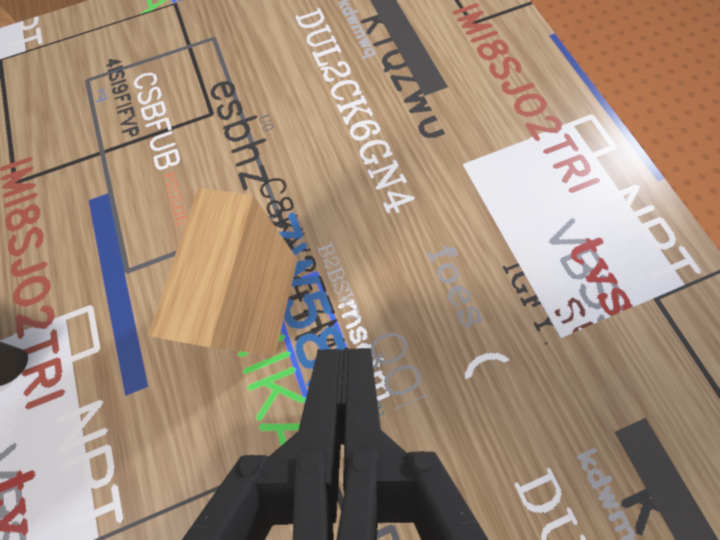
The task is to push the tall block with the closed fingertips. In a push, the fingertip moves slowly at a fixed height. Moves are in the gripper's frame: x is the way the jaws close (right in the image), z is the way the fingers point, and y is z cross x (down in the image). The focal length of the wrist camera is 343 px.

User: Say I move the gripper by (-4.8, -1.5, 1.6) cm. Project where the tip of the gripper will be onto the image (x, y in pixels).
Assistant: (222, 316)

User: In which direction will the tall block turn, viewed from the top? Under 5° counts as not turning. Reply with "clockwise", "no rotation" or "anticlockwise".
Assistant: clockwise
